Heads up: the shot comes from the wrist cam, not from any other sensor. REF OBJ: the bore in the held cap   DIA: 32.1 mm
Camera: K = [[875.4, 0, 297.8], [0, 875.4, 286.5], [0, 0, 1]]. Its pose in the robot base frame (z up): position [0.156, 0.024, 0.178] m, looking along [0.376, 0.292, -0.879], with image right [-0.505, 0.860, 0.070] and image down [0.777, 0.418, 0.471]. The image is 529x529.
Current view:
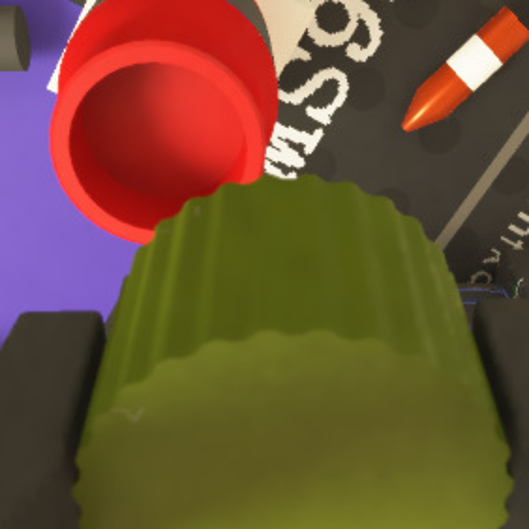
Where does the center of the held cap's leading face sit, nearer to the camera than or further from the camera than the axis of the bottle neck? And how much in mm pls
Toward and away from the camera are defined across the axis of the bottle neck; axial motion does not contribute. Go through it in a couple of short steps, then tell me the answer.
Leading end at (289, 326), bottle neck at (158, 150)
Gap along the axis ≈ 35.3 mm
Pushed straight on, it lands at (274, 204)
Its miss has a component of 48.4 px further from the camera
Scale that way ≈ 6.53 px/mm
Offset = 48.4 / 6.53 = 7.4 mm
Answer: Further, 7.4 mm
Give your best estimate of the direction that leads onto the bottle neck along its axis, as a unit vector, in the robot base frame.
[0.00, 0.00, -1.00]
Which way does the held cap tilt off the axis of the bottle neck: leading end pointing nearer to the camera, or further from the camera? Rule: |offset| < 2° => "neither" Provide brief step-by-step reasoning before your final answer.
If it were straight, the held cap would be seen about 31° from end-on
It's seen about 36° from end-on
Its rear end leans 36 - 31 = 5° further from the camera, so its leading end points nearer to the camera
Answer: Nearer
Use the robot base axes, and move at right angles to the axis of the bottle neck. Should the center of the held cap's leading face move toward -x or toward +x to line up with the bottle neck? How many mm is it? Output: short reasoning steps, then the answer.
Move to the right ≈ -16.8 mm, along [-0.44, 0.90, 0.00]
Move further from the camera ≈ -7.4 mm, along [0.90, 0.44, 0.00]
x: -16.8 × -0.44 + -7.4 × 0.9 = 0.7 mm
Answer: +x, 0.7 mm
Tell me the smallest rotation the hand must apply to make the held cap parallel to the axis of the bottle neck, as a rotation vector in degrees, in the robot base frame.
[0, -6, 0]
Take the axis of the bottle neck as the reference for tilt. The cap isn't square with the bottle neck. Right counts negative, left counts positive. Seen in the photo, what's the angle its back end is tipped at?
2°
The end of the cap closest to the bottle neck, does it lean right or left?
It leans right.
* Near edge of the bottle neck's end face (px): (158, 46)
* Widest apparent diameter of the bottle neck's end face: 211 px
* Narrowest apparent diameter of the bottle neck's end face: 195 px
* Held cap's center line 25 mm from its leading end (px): (293, 494)
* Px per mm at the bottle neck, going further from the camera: 6.8
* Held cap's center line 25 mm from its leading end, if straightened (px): (306, 474)
